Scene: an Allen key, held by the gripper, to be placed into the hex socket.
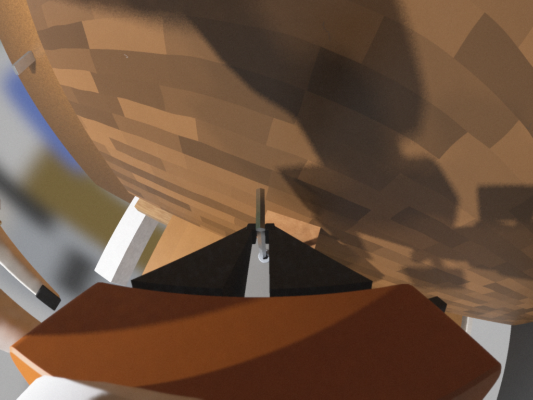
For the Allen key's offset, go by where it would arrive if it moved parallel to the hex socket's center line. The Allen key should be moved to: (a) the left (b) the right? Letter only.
b
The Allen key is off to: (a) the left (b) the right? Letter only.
a
